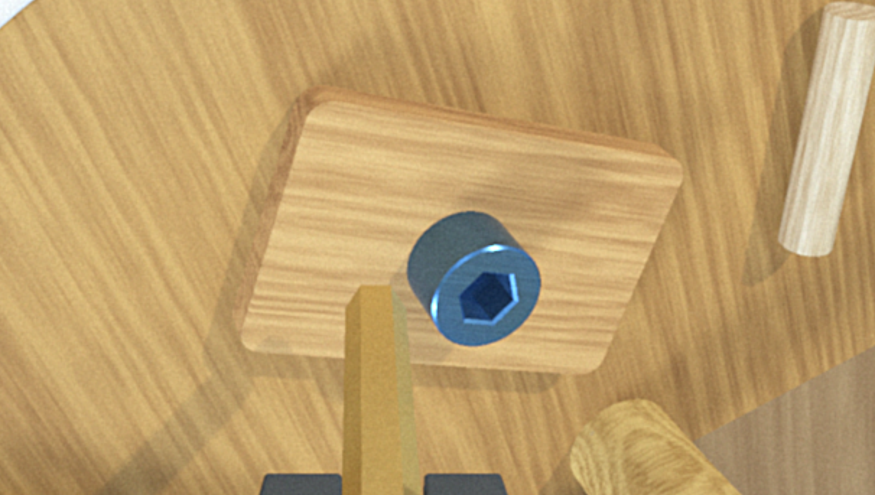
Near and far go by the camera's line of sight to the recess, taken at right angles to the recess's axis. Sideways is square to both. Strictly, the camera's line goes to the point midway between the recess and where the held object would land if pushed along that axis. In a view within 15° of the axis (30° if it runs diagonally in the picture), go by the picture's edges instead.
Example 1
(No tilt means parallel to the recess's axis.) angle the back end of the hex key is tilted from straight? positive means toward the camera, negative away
+13.8°
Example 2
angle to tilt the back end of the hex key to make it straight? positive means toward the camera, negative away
-13.8°
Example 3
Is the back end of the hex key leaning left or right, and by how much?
Left, 13.1°
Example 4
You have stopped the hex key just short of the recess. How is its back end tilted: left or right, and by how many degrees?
Left, 13.1°
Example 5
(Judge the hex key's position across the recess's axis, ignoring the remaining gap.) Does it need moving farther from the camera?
Yes.
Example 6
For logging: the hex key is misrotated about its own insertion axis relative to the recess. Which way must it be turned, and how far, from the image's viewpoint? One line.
clockwise 17.0 degrees
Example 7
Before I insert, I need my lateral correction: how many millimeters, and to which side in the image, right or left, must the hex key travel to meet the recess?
15.2 mm, right
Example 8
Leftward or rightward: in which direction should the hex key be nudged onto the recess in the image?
Rightward
